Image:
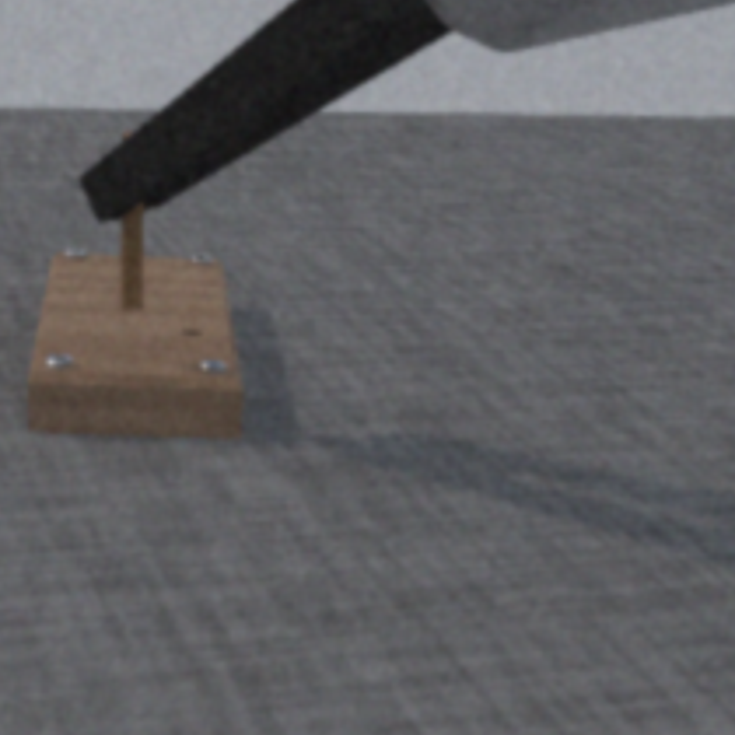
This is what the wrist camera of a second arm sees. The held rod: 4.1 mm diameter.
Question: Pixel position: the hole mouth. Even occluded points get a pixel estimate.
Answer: [191, 332]
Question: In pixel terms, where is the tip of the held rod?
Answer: [131, 306]
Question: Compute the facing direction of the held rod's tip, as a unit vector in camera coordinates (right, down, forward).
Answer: [-0.06, 0.90, 0.44]
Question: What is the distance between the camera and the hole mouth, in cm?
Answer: 31.8 cm
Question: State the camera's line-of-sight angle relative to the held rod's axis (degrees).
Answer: 72°
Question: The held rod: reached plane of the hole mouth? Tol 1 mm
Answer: No
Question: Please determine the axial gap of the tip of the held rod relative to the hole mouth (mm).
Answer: 10.3 mm
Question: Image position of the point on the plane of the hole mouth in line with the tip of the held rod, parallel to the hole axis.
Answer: [130, 359]
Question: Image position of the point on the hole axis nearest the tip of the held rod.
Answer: [193, 282]
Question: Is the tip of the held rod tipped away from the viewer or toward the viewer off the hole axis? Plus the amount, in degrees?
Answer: Unclear from this view: somewhere between 7° toward and 24° away. I'd look again from closer, or from another side.
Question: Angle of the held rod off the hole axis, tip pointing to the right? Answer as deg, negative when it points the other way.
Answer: 1
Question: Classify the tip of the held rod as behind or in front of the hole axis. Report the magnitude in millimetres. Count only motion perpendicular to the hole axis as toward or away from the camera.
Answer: Unclear from this view: somewhere between 23.0 mm in front and 13.0 mm in front. I'd look again from closer, or from another side.
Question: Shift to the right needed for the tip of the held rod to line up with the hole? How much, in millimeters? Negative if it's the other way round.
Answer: 11.6
